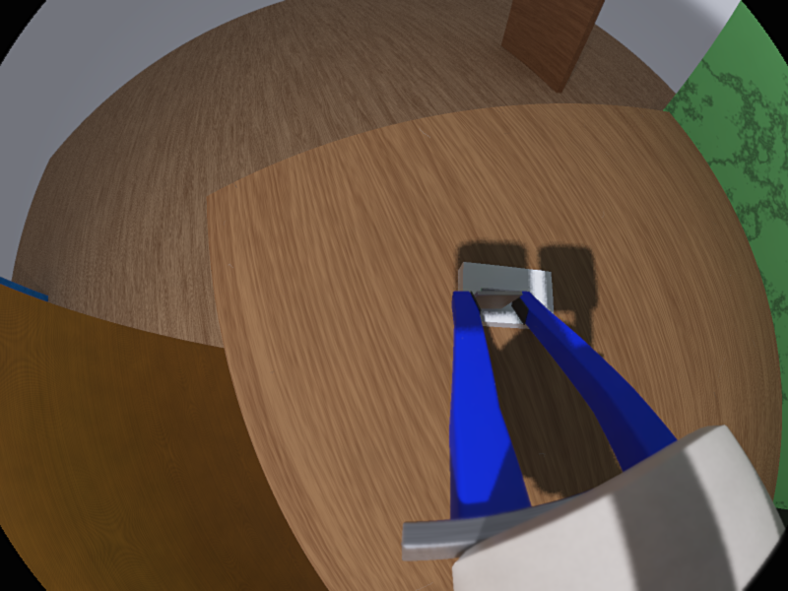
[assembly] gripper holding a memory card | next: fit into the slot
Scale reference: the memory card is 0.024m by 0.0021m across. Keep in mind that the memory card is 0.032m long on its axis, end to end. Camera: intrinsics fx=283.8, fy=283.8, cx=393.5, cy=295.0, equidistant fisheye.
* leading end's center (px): (482, 307)
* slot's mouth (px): (500, 292)
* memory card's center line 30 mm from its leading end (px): (499, 293)
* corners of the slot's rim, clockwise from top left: (481, 288), (518, 291), (519, 296), (481, 293)
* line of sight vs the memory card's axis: 21°
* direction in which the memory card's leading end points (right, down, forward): [0.02, 0.26, 0.97]
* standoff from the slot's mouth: 0 mm
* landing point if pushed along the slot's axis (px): (482, 307)
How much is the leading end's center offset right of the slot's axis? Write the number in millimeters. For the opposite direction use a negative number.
-13
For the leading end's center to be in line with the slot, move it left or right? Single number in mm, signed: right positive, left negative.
13
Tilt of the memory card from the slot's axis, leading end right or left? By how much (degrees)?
0°
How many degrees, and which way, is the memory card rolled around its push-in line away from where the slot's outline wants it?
5° counterclockwise.
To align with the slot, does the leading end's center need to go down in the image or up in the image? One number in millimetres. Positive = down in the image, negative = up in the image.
-9
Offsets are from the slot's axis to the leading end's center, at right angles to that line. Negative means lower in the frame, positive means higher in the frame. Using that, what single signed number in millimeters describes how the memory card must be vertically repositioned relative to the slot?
+9 mm
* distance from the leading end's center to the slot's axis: 16 mm
